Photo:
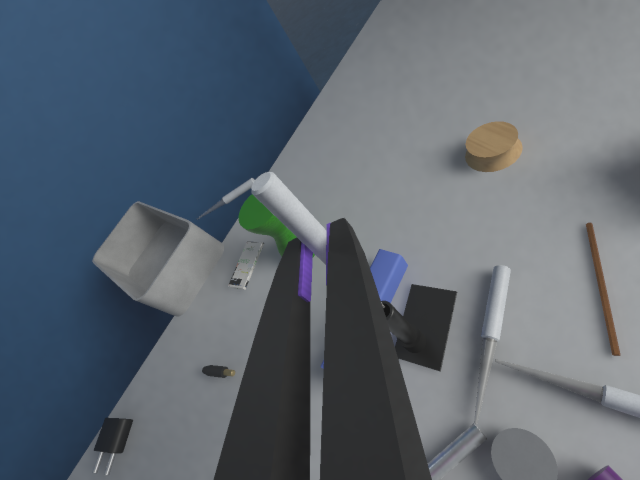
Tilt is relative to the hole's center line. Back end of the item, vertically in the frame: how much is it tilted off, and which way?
7°, up

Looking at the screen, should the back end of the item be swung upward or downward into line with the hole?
downward

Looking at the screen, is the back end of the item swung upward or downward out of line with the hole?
upward

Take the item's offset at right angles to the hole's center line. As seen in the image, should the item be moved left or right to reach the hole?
Left

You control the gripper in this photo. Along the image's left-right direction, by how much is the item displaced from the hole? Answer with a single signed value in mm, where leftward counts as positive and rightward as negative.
-2.7 mm

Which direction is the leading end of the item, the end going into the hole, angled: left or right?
right

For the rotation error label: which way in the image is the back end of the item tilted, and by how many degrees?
Left, 4°

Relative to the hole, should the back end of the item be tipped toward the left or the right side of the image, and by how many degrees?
Toward the right side, 4 degrees
